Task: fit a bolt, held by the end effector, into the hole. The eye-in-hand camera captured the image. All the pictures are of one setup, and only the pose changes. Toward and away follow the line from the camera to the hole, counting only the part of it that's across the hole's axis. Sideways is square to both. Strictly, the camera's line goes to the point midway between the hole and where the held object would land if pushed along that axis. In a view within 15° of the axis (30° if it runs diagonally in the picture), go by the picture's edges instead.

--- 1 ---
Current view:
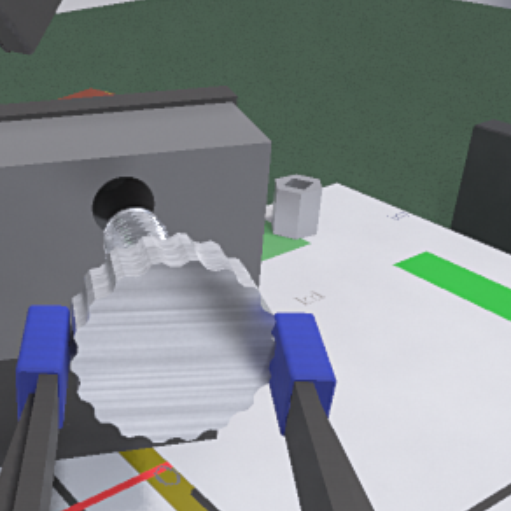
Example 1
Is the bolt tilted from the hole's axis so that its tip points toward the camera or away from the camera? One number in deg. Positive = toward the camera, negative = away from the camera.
-5
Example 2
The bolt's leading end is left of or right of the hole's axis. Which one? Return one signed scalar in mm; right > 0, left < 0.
-0.8
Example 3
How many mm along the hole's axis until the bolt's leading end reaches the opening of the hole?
24.7 mm

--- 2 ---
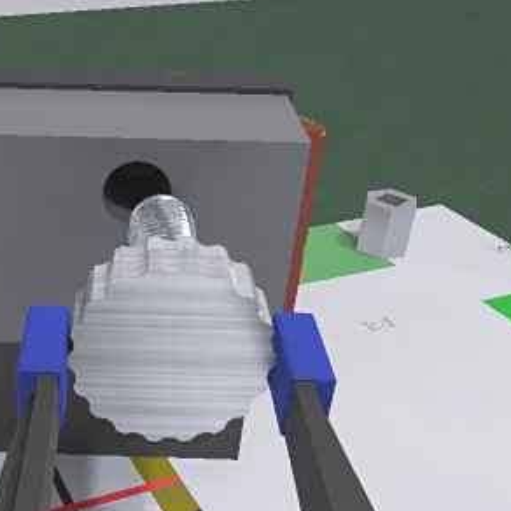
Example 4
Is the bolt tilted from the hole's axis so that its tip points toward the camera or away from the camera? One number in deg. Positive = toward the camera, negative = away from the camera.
-1
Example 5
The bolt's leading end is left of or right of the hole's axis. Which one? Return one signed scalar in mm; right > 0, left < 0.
+5.6
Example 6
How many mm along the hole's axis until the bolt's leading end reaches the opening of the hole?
7.5 mm

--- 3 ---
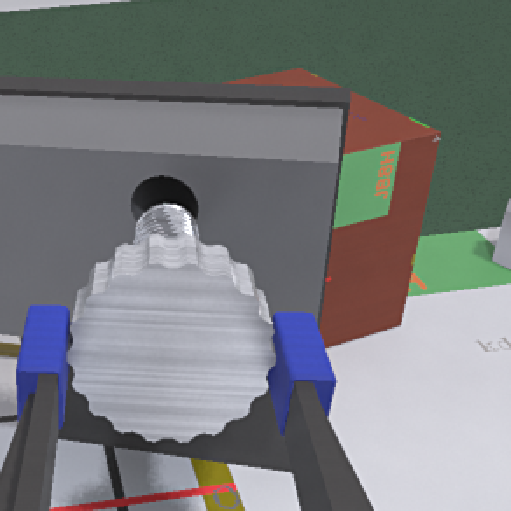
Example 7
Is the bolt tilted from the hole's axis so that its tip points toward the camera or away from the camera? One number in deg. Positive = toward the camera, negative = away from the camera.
-9
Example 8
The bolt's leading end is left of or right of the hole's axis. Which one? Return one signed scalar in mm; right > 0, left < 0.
+3.1
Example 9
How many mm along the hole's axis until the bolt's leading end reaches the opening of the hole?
8.5 mm

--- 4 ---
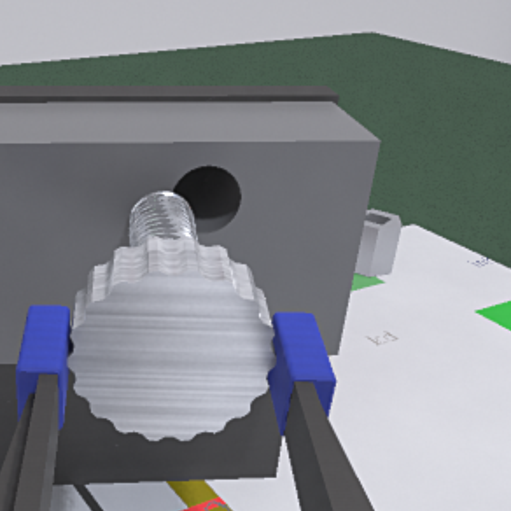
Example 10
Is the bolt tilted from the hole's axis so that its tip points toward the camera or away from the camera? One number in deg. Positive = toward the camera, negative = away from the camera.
+1
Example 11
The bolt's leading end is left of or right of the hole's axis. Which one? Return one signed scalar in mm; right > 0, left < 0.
-11.7
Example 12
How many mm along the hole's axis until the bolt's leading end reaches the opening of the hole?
2.0 mm

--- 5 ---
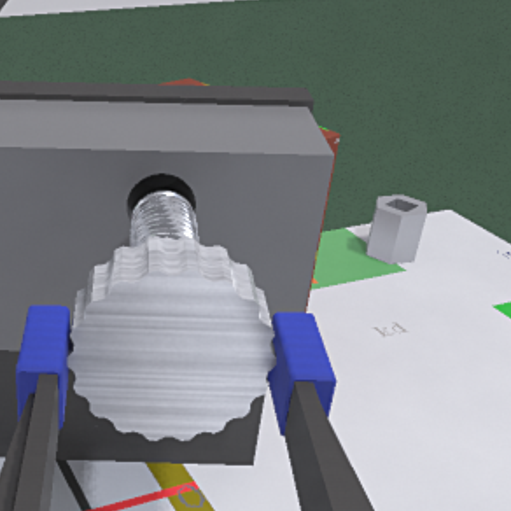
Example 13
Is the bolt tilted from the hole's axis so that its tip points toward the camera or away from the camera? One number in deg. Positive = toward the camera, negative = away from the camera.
0
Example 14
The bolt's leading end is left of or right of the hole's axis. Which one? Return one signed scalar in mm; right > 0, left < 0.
+0.3
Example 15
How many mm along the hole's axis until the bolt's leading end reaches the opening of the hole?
8.0 mm

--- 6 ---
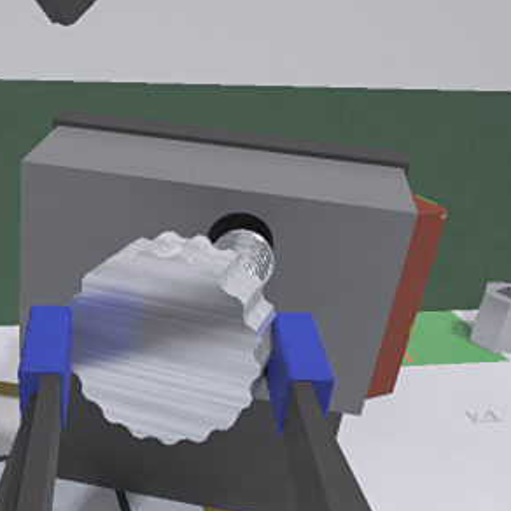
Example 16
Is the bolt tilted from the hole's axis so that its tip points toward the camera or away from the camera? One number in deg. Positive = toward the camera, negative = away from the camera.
-4
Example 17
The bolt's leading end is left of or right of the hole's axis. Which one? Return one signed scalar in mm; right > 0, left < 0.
+1.6
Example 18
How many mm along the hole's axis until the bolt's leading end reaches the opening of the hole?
12.2 mm

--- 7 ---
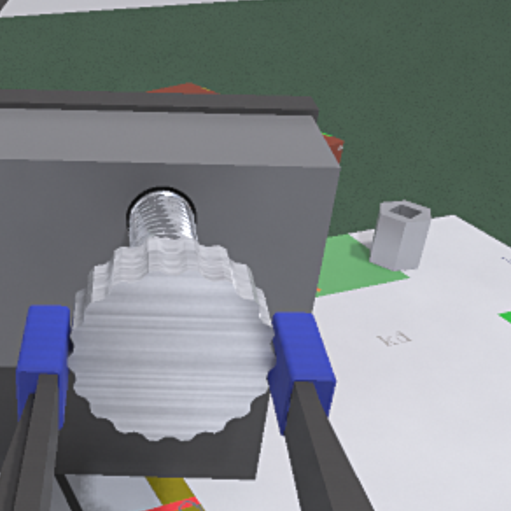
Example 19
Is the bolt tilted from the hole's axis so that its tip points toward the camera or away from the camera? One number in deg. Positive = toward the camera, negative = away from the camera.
0
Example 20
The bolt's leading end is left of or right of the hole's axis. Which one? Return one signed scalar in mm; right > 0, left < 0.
0.0
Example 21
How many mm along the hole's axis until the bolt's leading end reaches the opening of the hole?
0.1 mm

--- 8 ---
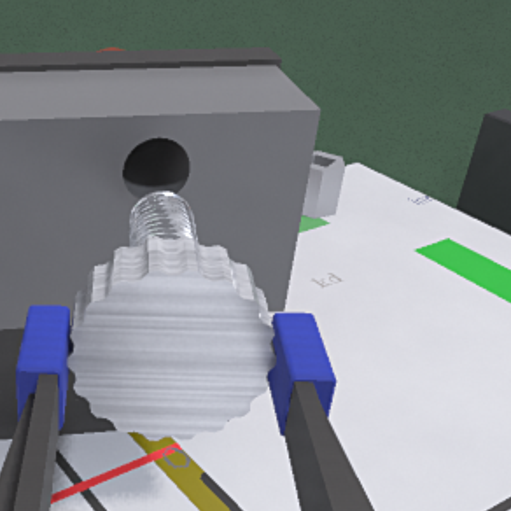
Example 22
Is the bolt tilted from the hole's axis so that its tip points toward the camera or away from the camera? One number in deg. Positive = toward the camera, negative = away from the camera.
-5
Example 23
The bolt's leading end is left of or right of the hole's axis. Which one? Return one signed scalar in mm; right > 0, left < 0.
-3.9
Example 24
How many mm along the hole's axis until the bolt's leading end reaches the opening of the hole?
14.8 mm
